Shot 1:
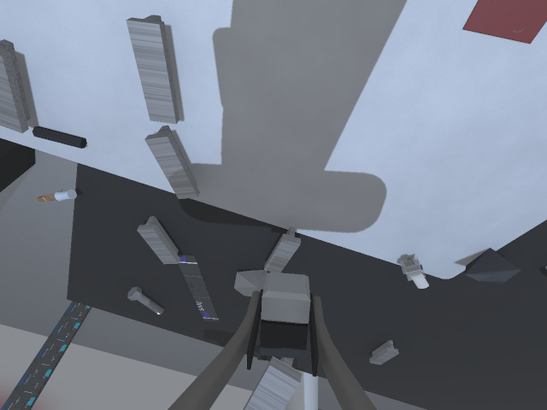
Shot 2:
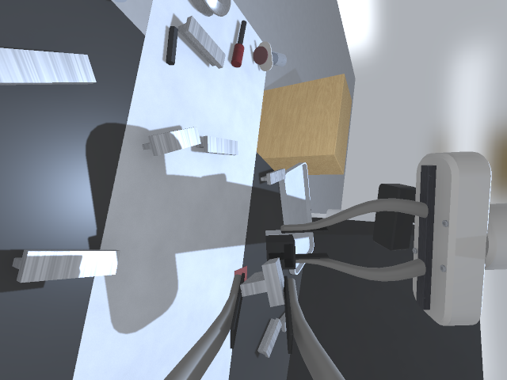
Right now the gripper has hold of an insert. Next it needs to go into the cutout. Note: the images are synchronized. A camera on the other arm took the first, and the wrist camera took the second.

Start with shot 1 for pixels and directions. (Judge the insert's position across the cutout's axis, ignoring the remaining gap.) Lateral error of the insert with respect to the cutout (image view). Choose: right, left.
Right
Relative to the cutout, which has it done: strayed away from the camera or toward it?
away
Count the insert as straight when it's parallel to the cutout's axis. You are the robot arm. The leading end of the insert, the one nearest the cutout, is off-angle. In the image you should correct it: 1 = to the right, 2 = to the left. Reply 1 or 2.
2
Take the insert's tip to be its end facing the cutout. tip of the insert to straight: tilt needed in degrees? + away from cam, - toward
+4°
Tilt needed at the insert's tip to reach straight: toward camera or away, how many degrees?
Away, 4°
